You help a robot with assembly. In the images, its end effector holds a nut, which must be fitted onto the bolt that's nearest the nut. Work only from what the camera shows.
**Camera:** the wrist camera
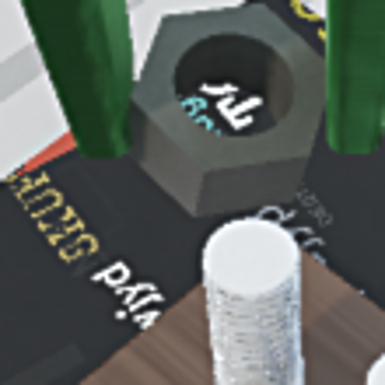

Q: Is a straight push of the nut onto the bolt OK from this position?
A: No. Swing the nut's top 10° left and 9° farther from the camera, pivoting on its leading end. Move the nut 2 mm right and 3 mm farther from the camera. Then slide it straight on.

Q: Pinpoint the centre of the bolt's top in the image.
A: [250, 255]

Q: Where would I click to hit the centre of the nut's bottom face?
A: [222, 134]

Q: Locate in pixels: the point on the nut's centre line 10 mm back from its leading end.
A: [234, 85]

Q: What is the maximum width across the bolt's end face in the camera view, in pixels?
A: 94

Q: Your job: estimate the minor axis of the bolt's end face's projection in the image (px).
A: 76

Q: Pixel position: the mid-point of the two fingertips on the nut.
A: [230, 106]

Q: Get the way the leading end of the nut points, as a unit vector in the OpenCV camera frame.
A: [-0.17, 0.52, 0.84]

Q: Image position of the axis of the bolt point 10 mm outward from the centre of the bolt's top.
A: [247, 205]

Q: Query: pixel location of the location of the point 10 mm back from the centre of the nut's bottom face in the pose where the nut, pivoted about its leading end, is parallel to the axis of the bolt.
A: [217, 73]

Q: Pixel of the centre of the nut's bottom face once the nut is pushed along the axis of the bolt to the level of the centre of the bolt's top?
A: [233, 274]

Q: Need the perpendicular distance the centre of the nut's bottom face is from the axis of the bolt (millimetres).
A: 4
